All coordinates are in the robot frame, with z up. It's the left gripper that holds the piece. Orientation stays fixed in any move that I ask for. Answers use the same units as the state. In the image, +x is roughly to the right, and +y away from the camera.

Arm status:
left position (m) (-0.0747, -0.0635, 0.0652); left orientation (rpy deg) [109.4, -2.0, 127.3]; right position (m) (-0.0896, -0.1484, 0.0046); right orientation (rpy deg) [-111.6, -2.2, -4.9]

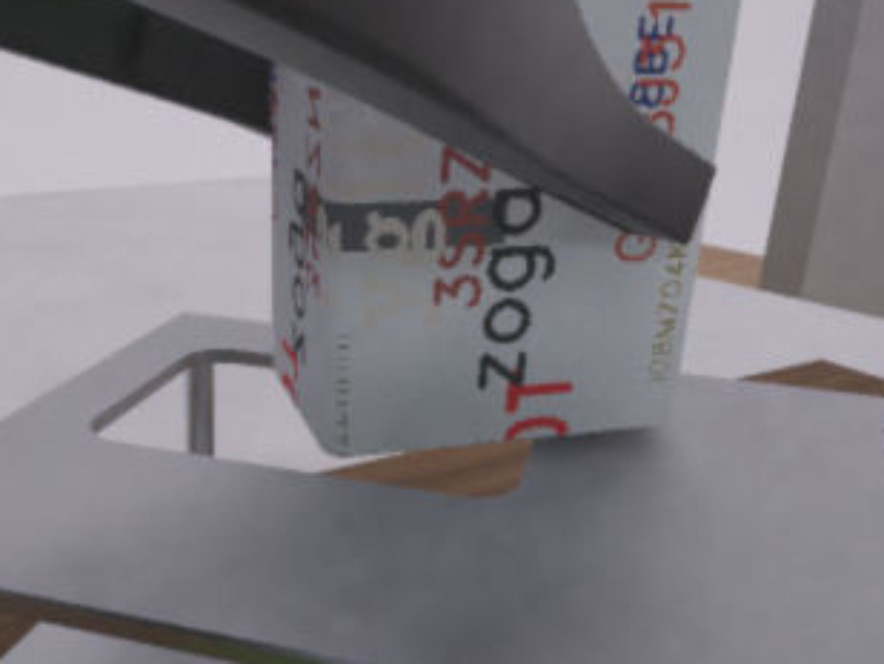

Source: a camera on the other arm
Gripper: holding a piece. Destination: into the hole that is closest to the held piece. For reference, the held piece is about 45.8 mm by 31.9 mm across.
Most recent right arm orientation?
[-111.6, -2.2, -4.9]
